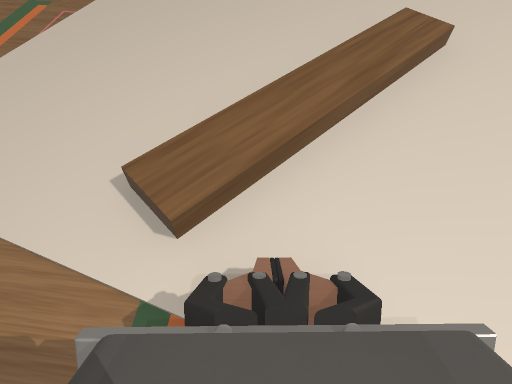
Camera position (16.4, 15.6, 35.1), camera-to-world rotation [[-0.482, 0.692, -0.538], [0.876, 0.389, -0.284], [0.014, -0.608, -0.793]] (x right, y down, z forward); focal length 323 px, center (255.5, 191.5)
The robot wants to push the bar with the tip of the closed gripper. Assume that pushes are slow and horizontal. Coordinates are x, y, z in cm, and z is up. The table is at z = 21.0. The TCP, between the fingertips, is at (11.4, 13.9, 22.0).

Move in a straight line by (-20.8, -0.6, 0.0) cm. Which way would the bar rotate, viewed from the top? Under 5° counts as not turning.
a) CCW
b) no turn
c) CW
a
